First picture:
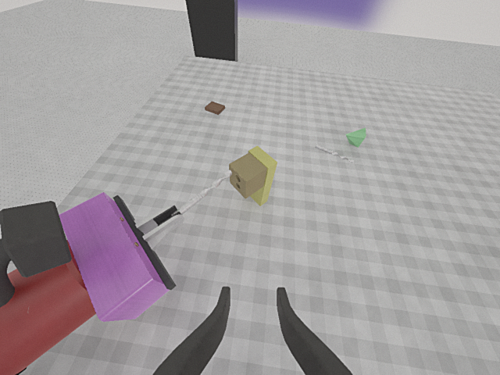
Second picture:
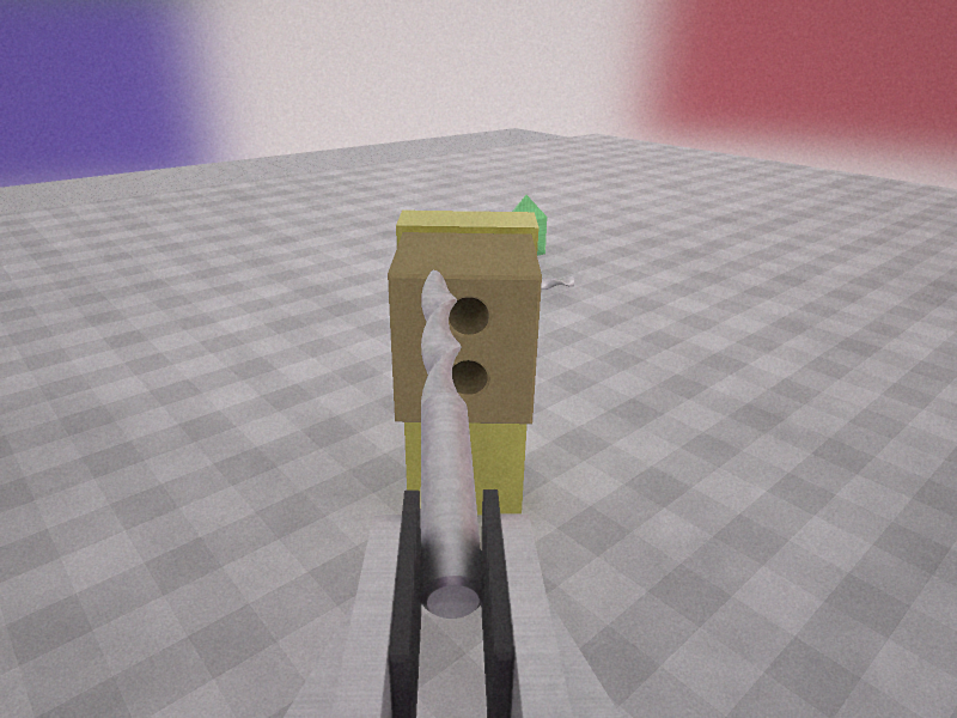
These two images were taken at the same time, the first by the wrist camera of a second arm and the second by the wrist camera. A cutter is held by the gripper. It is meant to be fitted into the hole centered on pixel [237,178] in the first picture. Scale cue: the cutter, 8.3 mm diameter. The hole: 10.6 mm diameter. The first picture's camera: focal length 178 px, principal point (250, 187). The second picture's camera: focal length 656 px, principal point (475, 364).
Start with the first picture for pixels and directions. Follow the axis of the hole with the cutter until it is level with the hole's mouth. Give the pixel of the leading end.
(234, 170)
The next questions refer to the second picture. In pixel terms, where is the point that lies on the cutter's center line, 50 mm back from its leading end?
(444, 407)
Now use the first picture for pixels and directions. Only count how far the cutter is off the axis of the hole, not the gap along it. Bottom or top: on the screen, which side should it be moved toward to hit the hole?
bottom
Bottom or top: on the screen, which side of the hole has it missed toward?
top
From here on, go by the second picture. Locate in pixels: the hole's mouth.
(468, 317)
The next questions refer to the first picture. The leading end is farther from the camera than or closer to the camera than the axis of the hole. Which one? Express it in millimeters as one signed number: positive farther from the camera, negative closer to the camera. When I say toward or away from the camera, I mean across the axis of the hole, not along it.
-5.2
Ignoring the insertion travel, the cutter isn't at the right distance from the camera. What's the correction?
Move it farther from the camera.
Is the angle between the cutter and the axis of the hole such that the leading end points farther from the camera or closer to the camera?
Closer
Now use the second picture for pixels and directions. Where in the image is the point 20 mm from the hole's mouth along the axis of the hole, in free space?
(467, 351)
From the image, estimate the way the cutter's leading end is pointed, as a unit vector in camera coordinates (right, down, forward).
[-0.07, -0.54, 0.84]
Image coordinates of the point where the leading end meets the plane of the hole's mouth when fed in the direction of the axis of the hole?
(439, 277)
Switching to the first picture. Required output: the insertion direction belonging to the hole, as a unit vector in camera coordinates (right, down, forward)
[0.76, -0.51, 0.40]
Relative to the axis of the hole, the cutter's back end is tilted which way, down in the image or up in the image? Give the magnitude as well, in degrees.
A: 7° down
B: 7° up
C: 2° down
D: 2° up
A
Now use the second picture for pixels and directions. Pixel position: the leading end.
(438, 284)
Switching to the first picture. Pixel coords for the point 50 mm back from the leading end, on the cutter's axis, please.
(201, 195)
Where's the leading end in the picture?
(230, 172)
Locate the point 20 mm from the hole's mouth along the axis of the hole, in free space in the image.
(226, 185)
